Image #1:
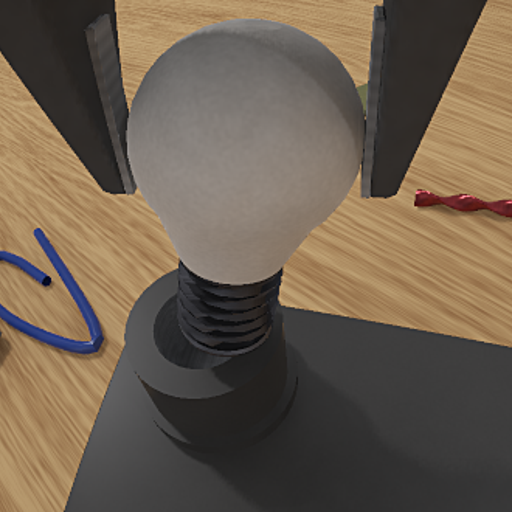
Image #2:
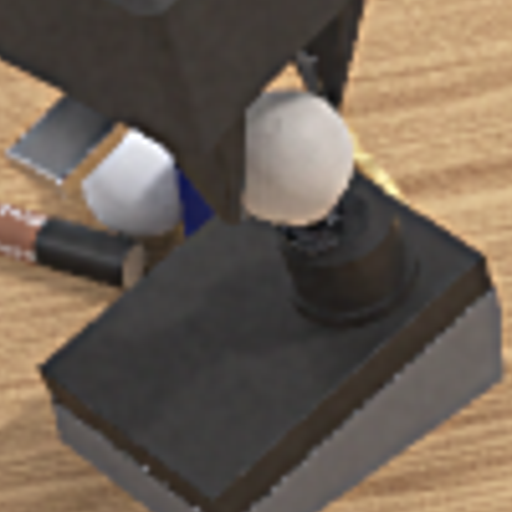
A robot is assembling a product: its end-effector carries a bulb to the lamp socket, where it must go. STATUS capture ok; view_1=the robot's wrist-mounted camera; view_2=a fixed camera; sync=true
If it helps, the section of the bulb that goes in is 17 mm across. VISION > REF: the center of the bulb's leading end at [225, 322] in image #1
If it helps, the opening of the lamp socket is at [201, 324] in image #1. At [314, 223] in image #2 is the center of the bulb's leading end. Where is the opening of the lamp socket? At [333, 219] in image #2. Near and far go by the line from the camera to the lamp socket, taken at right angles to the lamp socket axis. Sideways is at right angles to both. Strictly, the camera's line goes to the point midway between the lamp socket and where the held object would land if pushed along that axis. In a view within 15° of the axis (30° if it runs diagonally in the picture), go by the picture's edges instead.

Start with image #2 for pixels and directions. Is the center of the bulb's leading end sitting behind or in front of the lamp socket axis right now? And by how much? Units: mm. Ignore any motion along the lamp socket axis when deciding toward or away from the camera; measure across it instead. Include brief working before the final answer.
Image #2: leading end at [314, 223], lamp socket at [333, 219]
Image #1: leading end at [225, 322], lamp socket at [201, 324]
Let g be the gap along the axis, d the offset away from image #2's camera, and s the offset to the right in image #2
s ≈ -4.7 mm
In image #2 it looks 0.6 mm out along the axis: 0.68 g + 0.74 d = 0.6
In image #1 it looks -0.9 mm out along the axis: 0.57 g - 0.39 d + 0.72 s = -0.9
Solving: g = 3.0 mm, d = -2.0 mm
Final answer: 2.0 mm in front

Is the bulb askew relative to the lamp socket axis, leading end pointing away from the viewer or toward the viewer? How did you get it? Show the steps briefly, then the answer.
If it were straight, the bulb would be seen about 43° from end-on
It's seen about 28° from end-on
Its back end leans 43 - 28 = 15° toward the viewer, so its leading end points away from the viewer
Final answer: away

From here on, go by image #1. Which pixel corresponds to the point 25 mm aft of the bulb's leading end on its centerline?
[237, 203]

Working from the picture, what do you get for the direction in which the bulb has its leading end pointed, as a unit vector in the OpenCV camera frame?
[-0.21, 0.61, 0.76]

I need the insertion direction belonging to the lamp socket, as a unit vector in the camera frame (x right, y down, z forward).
[-0.03, 0.47, 0.88]

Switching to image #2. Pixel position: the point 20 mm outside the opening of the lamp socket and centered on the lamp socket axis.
[314, 166]

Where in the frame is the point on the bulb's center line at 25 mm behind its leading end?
[295, 177]

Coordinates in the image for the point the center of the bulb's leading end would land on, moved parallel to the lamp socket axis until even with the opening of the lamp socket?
[317, 231]

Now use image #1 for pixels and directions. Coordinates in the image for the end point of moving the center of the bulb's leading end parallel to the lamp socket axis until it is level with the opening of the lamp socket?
[227, 331]

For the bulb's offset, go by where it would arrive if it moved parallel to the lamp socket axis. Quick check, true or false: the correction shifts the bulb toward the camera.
False
